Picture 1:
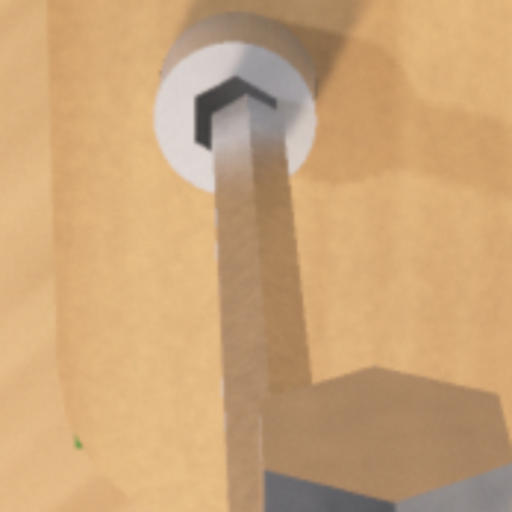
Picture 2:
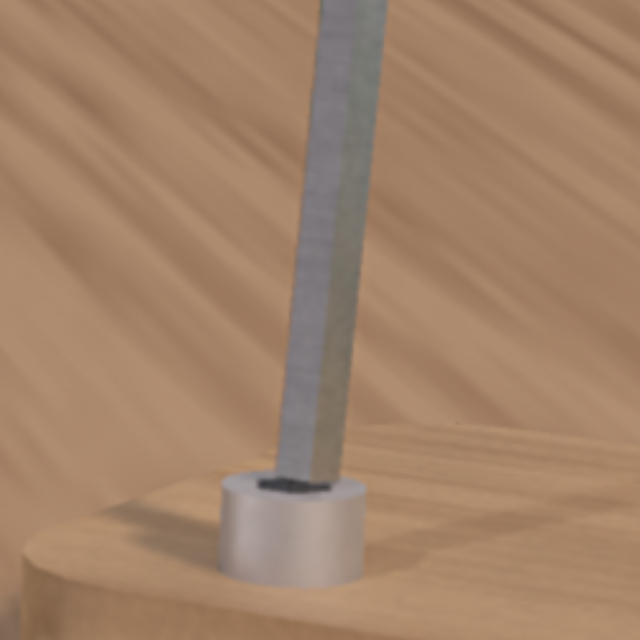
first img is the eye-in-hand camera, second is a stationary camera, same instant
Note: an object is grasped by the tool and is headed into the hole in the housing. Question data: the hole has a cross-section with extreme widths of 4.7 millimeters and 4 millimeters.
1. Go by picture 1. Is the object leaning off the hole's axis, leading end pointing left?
Yes

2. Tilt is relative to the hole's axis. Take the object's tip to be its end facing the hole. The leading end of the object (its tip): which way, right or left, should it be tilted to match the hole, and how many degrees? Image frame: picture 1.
Right, 4°

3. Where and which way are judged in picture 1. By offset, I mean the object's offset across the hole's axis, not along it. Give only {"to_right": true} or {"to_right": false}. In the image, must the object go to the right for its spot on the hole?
{"to_right": false}

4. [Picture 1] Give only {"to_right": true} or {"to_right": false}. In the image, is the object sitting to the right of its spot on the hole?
{"to_right": true}

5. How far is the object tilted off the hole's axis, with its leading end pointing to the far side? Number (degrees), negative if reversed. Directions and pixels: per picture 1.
-2

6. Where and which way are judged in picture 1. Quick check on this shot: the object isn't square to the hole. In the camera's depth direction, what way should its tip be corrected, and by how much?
Away from the camera, 2°

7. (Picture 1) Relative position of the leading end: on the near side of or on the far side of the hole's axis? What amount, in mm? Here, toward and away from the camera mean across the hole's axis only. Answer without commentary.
0 mm

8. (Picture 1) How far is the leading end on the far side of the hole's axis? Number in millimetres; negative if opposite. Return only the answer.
0
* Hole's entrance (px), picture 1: (235, 120)
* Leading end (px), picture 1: (247, 131)
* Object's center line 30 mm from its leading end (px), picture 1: (269, 423)
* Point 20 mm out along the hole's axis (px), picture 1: (217, 281)
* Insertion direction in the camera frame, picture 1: [0.00, -0.45, 0.89]
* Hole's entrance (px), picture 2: (294, 485)
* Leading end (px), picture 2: (306, 479)
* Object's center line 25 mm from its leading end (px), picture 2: (351, 25)
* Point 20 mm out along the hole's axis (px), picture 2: (307, 123)
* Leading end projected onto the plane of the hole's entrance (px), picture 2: (306, 484)
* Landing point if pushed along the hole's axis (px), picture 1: (247, 129)

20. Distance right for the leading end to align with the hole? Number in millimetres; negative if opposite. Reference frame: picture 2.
-1
